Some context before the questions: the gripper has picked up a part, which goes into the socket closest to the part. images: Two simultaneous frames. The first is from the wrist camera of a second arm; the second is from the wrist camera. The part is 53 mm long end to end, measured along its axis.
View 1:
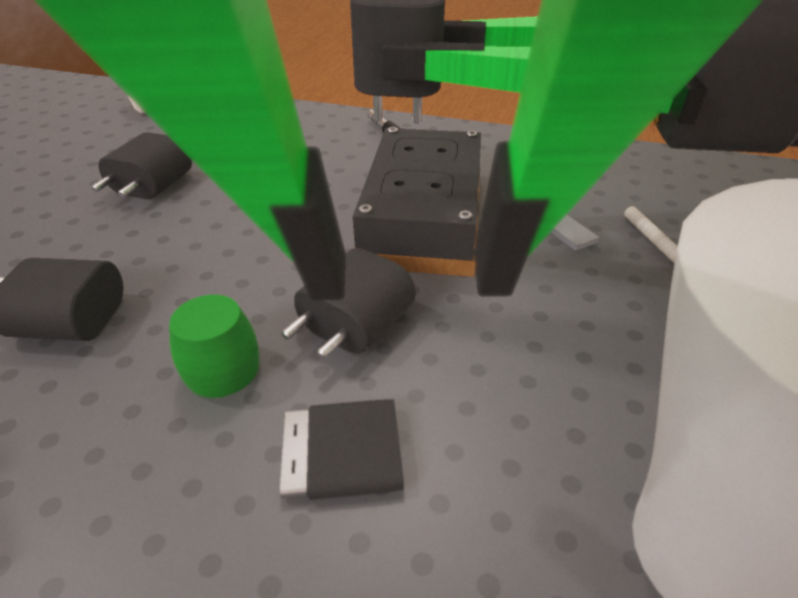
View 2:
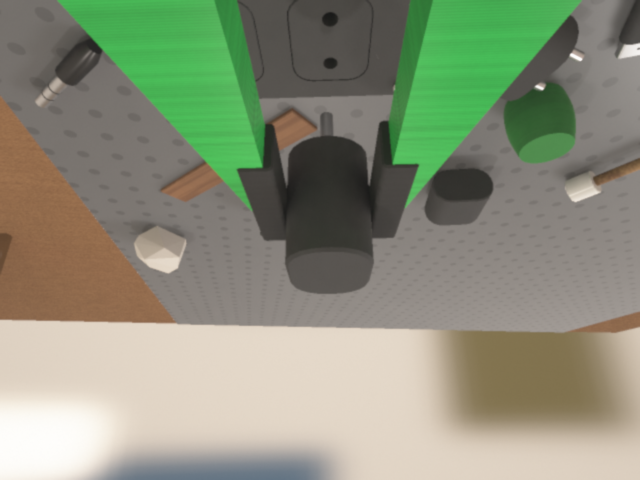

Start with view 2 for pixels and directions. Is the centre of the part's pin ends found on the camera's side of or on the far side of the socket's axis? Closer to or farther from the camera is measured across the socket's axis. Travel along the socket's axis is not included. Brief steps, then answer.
View 2: leading end at (326, 133), socket at (330, 42)
View 1: leading end at (397, 120), socket at (417, 184)
Let g be the gap along the axis, d the offset away from view 2's camera, and s the offset to the right in view 2
s ≈ -2.0 mm
In view 2 it looks 29.1 mm out along the axis: 0.65 g + 0.76 d + 0.01 s = 29.1
In view 1 it looks -10.1 mm across the axis (right is positive): -1.0 d - 0.09 s = -10.1
Solving: g = 32.8 mm, d = 10.3 mm
Answer: Far side
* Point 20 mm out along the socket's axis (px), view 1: (418, 148)
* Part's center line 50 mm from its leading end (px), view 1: (397, 6)
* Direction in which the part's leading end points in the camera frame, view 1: [0.00, 0.75, 0.66]
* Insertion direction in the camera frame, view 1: [0.01, 0.75, 0.66]
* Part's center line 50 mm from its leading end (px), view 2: (329, 265)
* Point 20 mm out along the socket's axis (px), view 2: (331, 84)
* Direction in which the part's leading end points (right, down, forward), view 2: [-0.01, -0.91, 0.41]
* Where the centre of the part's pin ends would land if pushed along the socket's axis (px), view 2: (325, 65)
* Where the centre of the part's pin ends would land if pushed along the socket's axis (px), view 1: (398, 181)
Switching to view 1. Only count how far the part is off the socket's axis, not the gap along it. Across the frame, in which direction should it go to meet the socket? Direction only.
right
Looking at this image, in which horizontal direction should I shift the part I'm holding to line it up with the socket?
To the right.
